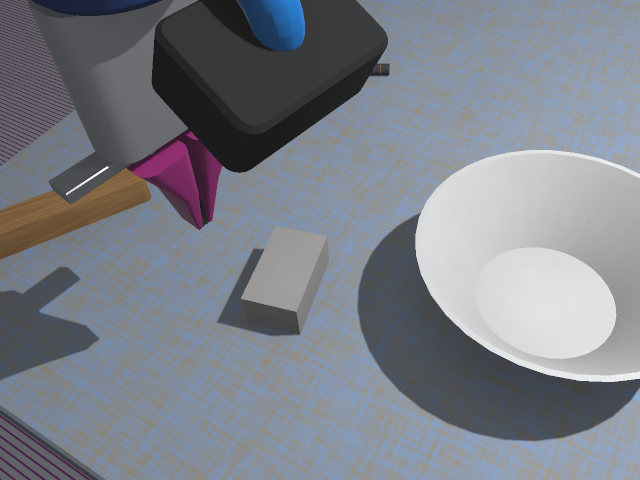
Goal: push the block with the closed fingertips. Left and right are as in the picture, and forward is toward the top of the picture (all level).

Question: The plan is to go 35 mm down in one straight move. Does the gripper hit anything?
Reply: No
